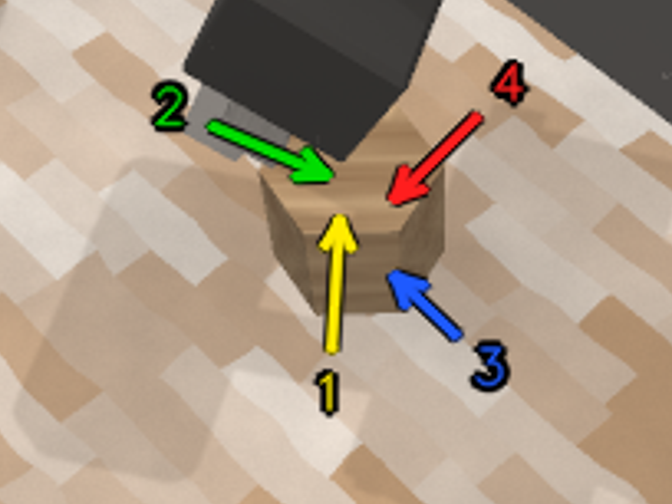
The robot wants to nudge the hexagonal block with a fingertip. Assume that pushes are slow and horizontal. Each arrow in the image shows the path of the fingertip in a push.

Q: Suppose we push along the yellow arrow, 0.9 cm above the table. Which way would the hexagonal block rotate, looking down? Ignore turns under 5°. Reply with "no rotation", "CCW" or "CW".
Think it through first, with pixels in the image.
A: The push goes from (331, 348) to (339, 220).
In the image, it goes mostly up.
The center of mass is at (355, 211). Projected to the push's height, it's at (357, 231).
The push's line passes left of the center of mass.
Pushing up, left of the center of mass, turns it clockwise.
Answer: CW
